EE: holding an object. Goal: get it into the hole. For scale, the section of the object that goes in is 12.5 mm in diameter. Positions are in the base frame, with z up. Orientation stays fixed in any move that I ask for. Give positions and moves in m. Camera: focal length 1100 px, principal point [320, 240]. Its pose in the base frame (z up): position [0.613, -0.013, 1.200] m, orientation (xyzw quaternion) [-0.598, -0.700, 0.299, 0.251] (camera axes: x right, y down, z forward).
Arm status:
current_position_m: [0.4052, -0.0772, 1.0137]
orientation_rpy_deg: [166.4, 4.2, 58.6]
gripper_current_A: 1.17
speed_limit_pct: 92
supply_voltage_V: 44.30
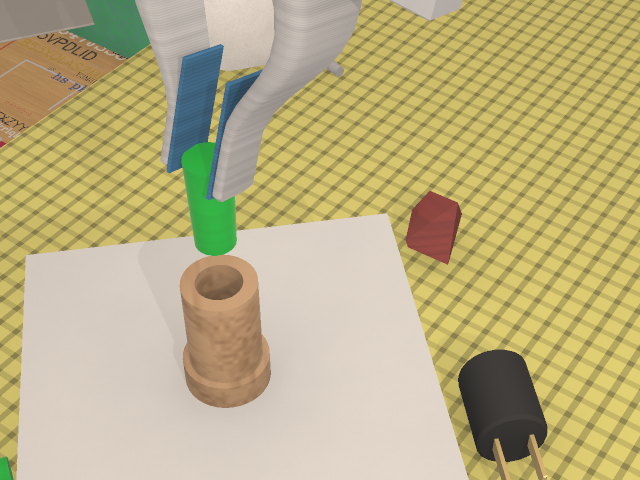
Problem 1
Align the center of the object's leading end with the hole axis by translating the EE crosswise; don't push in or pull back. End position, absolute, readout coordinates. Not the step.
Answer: [0.4136, -0.0749, 1.0137]
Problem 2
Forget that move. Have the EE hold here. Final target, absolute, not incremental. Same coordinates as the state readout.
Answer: [0.4052, -0.0772, 1.0137]
